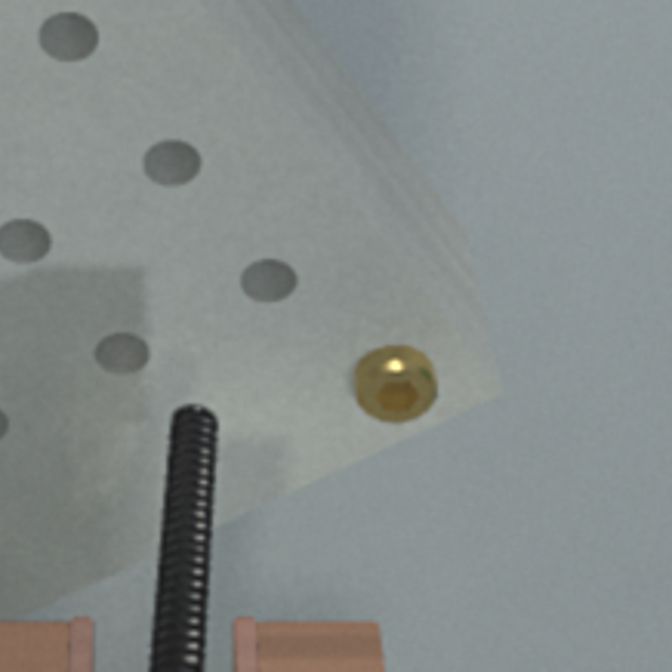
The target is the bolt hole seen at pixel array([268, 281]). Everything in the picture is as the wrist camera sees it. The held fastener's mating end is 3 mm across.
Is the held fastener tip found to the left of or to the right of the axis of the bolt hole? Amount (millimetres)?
left, 5 mm

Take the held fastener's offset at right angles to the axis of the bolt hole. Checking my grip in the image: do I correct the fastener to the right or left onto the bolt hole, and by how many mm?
Right, 5 mm

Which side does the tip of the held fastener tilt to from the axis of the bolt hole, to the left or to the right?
right

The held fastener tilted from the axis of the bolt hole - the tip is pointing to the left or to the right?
right

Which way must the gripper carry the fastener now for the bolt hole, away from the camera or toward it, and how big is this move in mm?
Away from the camera, 1 mm.

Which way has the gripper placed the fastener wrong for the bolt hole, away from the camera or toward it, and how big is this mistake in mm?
Toward the camera, 1 mm.

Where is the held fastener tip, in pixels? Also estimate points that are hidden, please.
(194, 420)

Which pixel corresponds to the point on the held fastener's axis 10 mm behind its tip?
(183, 580)

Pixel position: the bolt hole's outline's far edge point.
(269, 302)

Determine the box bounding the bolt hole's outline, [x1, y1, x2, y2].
[240, 259, 297, 302]

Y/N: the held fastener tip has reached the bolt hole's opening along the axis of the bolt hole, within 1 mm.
no

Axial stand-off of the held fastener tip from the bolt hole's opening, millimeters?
11 mm

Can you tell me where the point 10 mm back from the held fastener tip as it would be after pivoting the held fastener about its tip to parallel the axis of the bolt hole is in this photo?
(197, 578)

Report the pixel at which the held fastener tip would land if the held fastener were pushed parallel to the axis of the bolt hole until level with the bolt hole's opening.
(191, 272)
